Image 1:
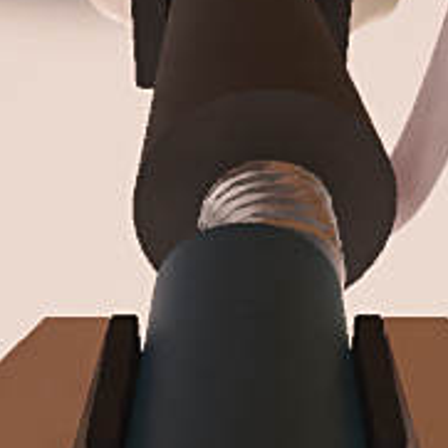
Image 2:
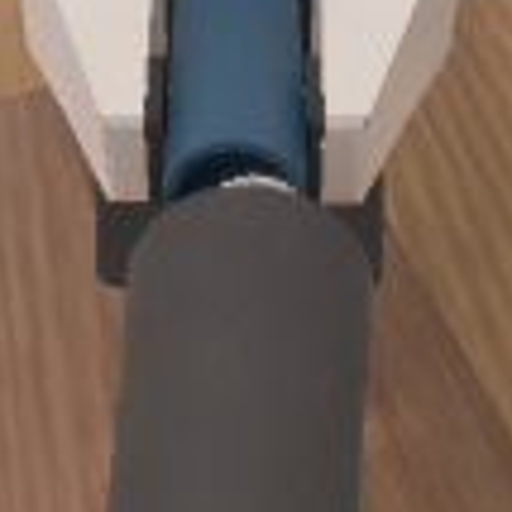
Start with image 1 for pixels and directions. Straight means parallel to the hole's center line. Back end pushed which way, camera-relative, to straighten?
Away from the camera.

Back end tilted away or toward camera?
toward

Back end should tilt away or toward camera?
away

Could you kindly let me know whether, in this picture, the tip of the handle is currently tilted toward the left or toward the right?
The tip is tilted toward the right.

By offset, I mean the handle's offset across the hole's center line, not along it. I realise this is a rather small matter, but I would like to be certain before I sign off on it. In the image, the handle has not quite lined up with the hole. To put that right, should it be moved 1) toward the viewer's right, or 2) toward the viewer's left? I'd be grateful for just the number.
2

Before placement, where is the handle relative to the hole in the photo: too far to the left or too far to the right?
It's too far to the right.

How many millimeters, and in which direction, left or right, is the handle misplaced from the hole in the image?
2.8 mm, right
